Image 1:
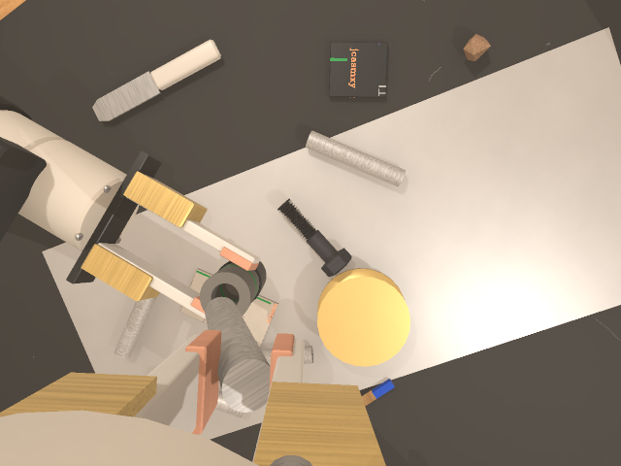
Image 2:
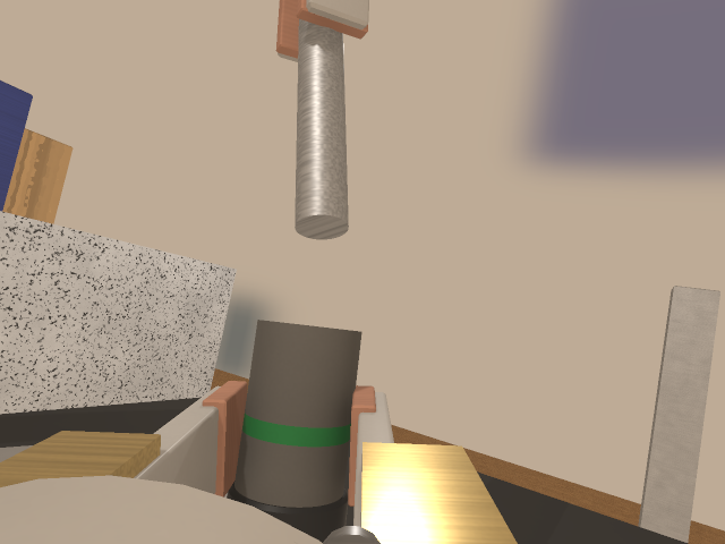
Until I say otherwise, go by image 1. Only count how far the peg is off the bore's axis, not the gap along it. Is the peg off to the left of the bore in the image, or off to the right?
It's off to the right.
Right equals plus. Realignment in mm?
-3.9 mm
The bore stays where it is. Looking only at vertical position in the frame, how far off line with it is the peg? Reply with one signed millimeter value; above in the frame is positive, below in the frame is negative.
-1.4 mm
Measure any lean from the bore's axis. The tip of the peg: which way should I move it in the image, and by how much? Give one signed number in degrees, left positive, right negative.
-17°
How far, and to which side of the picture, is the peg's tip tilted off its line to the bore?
17° to the left
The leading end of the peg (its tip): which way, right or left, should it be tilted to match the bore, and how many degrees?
Right, 17°
